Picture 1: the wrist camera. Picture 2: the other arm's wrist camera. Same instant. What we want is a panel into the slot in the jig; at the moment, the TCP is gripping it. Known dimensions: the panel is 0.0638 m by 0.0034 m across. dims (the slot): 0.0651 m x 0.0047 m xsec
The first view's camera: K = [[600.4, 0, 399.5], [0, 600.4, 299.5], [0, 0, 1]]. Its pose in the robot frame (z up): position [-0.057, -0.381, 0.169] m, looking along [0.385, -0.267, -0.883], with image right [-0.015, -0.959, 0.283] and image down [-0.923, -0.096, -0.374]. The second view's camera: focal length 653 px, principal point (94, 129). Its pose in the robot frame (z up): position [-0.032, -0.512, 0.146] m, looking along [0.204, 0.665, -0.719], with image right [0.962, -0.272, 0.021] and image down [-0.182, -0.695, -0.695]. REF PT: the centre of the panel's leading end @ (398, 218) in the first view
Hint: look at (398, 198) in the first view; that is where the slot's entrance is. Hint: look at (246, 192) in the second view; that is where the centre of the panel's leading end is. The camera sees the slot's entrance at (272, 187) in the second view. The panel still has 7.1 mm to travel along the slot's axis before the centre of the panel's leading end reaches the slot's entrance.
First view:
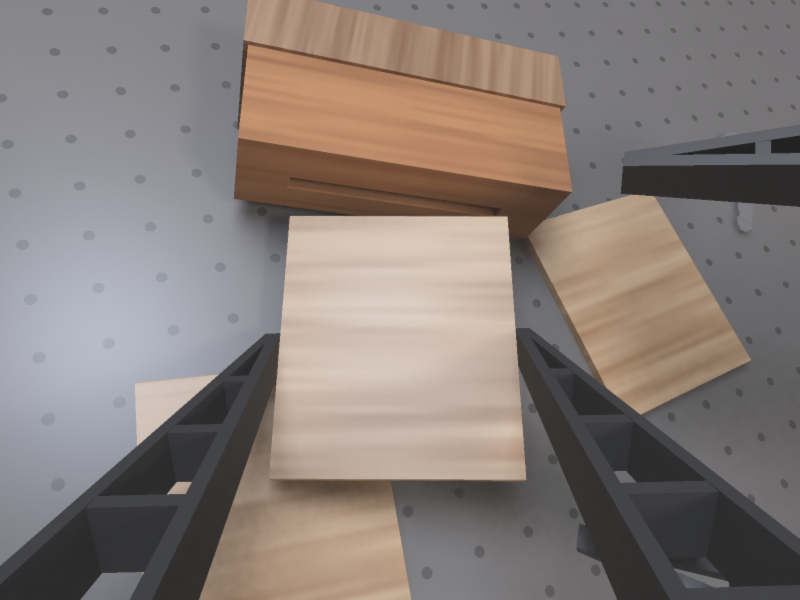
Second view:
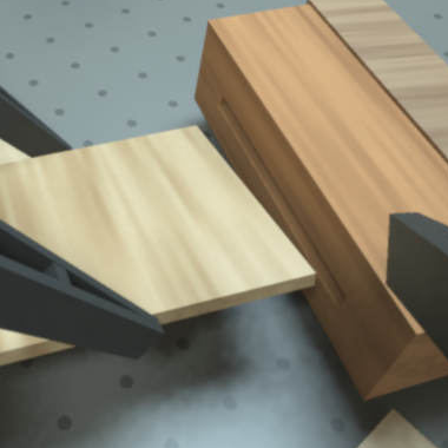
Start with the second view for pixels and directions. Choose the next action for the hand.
Twist the panel 16 degrees clockwise, as seen from its back end. Then push it straight in.
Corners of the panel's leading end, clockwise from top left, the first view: (289, 215), (507, 216), (505, 221), (291, 221)
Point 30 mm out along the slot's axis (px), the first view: (399, 289)
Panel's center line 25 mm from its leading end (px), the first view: (398, 297)
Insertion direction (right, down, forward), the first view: [-0.02, -0.92, 0.39]
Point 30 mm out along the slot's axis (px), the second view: (158, 212)
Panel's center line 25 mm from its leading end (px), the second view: (149, 213)
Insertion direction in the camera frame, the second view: [0.96, -0.18, 0.20]
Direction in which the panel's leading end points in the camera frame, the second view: [0.97, -0.19, 0.18]
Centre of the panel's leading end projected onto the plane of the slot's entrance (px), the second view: (272, 186)
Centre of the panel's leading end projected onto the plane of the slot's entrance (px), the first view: (398, 198)
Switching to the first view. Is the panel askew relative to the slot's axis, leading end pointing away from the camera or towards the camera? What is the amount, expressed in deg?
1 degree towards
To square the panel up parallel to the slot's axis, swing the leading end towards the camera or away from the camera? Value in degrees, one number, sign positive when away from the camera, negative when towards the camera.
1
